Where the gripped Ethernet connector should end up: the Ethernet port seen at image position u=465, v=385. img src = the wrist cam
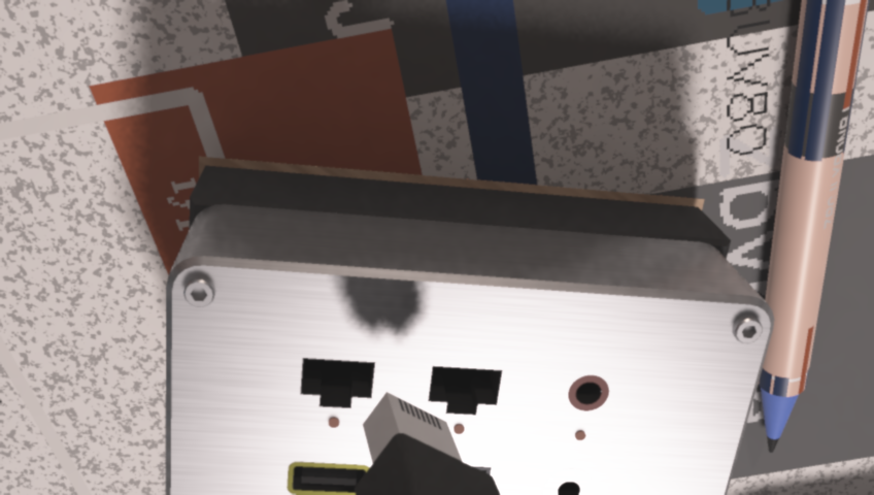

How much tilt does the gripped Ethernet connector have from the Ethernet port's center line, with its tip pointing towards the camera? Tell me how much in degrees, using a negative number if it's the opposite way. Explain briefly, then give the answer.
If it were straight, the gripped Ethernet connector would be seen about 33° from end-on
It's seen about 36° from end-on
Its rear end leans 36 - 33 = 3° away from the camera, so its tip points towards the camera
Final answer: +3

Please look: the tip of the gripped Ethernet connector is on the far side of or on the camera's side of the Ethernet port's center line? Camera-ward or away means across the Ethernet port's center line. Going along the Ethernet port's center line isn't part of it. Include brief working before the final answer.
Tip at (404, 421), Ethernet port at (465, 385)
Gap along the axis ≈ 13.4 mm
Pushed straight in, it lands at (401, 377)
Its miss has a component of 17.7 px towards the camera
Scale that way ≈ 5.13 px/mm
Offset = 17.7 / 5.13 = 3.5 mm
Final answer: Camera's side

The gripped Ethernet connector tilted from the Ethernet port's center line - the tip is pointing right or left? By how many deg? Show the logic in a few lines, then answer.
Tip at (404, 421)
10 mm back along its center line: (417, 460)
If it were straight, that would be at (407, 460)
The difference has a component of 9.4 px right
At about 6.92 px/mm, that's 9.4 / 6.92 = 1.4 mm
Its rear end leans asin(1.4 / 10) = 8° that way, so its tip points left
Final answer: 8° left

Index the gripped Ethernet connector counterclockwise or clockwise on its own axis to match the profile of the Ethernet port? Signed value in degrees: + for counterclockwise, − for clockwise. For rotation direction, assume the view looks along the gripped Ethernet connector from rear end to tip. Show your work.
Across its tip, its midline runs from (388, 443) to (420, 400)
Matched to the Ethernet port, that would run from (401, 445) to (407, 397)
So it's rolled about 29° clockwise
Final answer: +29

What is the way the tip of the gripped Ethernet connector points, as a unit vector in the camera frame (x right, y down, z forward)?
[-0.22, -0.40, 0.89]
